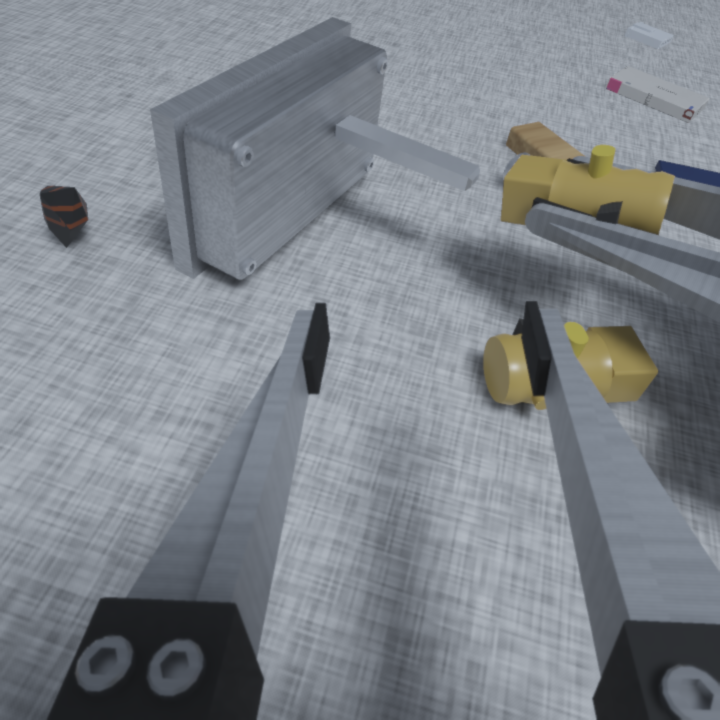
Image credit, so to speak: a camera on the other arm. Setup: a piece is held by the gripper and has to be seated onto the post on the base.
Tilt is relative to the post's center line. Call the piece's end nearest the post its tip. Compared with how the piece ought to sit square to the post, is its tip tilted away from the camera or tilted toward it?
Away from the camera
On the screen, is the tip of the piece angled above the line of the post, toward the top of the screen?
No
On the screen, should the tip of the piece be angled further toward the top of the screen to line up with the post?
Yes
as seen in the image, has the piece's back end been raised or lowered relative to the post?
it's been raised.
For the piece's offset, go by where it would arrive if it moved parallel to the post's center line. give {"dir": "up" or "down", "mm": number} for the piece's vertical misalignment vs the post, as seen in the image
{"dir": "up", "mm": 1.9}
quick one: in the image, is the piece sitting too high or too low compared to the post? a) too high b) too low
a
